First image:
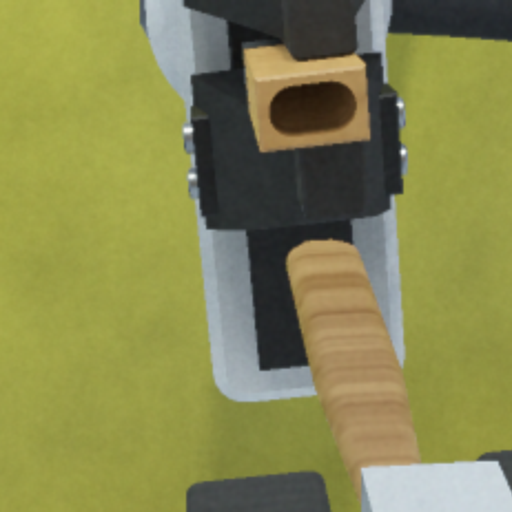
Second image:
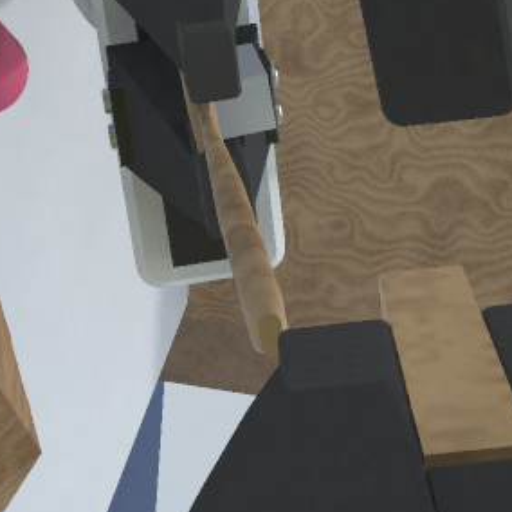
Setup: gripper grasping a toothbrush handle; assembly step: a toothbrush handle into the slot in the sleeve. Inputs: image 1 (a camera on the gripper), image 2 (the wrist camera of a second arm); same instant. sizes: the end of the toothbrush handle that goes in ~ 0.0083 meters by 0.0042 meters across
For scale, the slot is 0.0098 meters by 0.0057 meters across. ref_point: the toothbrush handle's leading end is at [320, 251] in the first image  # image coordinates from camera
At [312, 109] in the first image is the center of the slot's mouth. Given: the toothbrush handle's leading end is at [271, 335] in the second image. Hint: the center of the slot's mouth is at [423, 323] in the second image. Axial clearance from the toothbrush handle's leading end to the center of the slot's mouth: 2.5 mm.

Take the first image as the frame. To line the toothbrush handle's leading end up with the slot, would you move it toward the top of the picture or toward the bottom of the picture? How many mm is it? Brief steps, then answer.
Leading end at [320, 251], slot at [312, 109]
Gap along the axis ≈ 2.5 mm
Pushed straight in, it lands at [318, 246]
Its miss has a component of 137.5 px toward the bottom of the picture
Scale that way ≈ 8.88 px/mm
Offset = 137.5 / 8.88 = 15.5 mm
So: 15.5 mm up
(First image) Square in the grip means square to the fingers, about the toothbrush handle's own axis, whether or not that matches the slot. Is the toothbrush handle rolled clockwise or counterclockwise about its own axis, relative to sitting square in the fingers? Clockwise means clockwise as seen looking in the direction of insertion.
Clockwise
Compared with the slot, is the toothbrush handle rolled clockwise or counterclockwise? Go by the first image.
Clockwise
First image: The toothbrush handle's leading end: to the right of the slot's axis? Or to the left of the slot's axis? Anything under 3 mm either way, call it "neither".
neither
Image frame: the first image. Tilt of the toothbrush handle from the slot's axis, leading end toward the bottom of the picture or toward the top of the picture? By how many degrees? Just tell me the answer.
6° up
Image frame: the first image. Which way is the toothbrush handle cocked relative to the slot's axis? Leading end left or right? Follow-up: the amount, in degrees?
1° left
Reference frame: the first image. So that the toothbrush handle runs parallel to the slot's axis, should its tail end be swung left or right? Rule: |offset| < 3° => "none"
none
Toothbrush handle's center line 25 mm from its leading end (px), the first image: [342, 325]
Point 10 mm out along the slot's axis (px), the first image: [319, 120]
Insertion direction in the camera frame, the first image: [0.05, -0.36, 0.93]
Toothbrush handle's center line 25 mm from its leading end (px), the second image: [244, 248]
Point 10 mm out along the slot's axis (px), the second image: [411, 285]
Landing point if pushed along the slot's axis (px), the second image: [272, 345]
